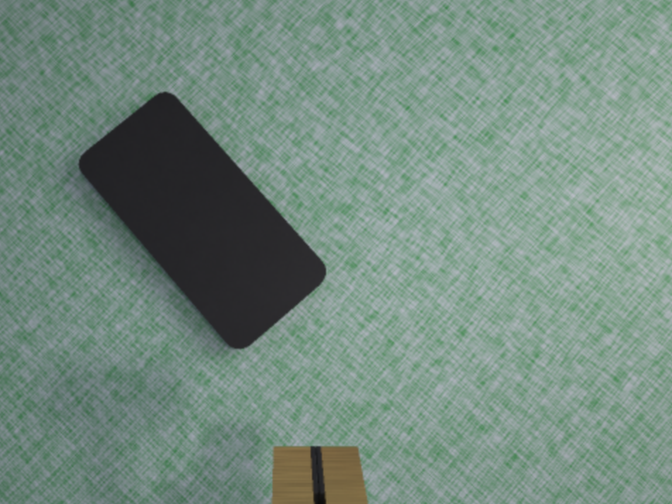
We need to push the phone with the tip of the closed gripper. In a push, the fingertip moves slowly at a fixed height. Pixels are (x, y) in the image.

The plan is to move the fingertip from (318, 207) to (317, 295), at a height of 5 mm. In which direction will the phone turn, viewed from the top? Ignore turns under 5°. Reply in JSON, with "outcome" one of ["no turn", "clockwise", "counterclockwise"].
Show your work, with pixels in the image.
In the image, it goes mostly down.
The center of mass is at (202, 218).
The push's line passes right of the center of mass.
Pushing down, right of the center of mass, turns it clockwise.
Answer: {"outcome": "clockwise"}
